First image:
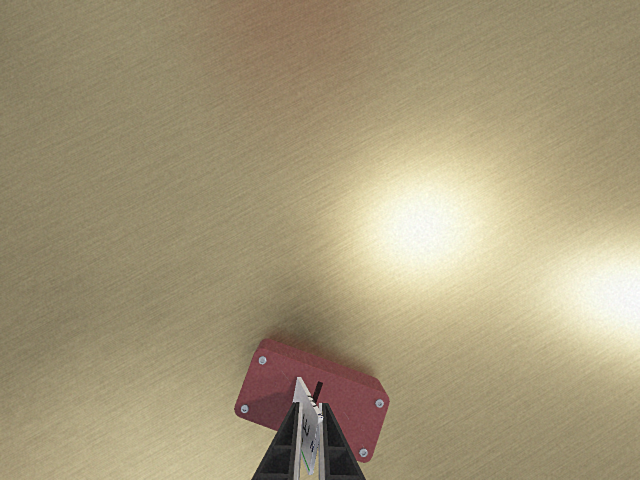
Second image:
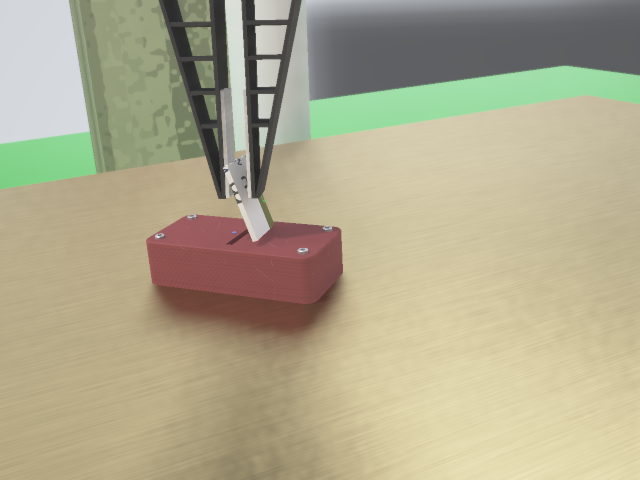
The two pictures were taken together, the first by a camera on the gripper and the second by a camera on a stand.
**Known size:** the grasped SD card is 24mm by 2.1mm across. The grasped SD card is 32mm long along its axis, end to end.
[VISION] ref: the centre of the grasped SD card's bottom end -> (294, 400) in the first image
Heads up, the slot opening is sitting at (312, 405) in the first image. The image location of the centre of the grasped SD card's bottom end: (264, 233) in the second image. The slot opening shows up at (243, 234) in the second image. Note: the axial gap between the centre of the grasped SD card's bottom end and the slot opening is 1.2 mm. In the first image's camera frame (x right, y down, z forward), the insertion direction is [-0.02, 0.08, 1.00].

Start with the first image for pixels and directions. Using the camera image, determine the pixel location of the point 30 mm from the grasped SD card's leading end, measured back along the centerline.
(314, 442)
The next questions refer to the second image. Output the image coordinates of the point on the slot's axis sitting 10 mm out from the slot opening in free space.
(241, 211)
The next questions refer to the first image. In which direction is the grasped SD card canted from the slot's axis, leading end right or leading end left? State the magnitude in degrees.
left, 18°
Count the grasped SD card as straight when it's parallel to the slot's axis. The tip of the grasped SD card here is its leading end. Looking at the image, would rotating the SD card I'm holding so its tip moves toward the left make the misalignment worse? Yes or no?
Yes
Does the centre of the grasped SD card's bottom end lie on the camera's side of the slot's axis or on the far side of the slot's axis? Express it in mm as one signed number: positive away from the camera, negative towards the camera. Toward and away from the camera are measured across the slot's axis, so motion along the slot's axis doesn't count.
-3.2
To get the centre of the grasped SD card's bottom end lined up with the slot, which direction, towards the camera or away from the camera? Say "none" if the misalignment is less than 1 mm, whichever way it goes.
away
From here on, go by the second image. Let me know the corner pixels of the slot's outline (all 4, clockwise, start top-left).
(225, 244), (253, 224), (259, 224), (232, 244)
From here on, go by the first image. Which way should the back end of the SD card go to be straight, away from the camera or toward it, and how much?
Toward the camera, 7 degrees.
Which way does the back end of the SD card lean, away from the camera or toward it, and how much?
Away from the camera, 7 degrees.
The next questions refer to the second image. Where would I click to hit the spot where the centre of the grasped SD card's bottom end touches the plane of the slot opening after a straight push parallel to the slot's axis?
(264, 236)
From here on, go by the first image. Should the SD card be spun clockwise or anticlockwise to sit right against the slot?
clockwise
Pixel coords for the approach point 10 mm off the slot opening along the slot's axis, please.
(313, 415)
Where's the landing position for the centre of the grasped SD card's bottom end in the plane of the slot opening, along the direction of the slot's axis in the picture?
(294, 398)
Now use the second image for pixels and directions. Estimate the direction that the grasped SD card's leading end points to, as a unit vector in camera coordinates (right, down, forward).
[0.35, 0.91, 0.20]
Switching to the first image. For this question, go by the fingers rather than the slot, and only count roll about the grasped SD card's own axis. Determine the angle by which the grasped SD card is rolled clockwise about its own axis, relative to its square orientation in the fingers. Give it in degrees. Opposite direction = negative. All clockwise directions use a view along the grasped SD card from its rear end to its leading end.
10
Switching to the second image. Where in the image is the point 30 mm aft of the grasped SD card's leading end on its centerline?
(236, 165)
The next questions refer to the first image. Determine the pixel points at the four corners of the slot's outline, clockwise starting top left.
(318, 380), (323, 382), (307, 430), (301, 428)
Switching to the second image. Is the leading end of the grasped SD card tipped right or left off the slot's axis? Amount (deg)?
right, 17°
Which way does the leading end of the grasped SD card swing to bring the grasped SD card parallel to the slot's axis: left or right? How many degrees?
left, 17°
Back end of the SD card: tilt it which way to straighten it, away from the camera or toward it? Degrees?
Toward the camera, 10°
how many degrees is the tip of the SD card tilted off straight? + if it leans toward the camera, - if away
+10°
